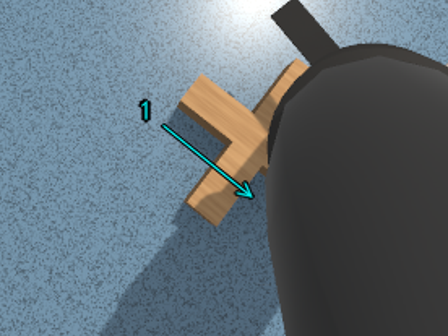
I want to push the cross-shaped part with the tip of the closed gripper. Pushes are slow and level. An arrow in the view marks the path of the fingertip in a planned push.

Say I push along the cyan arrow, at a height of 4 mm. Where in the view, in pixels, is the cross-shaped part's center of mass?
[253, 141]

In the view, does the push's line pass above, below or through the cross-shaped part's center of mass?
Below it

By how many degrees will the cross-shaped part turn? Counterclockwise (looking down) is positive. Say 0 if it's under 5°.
35
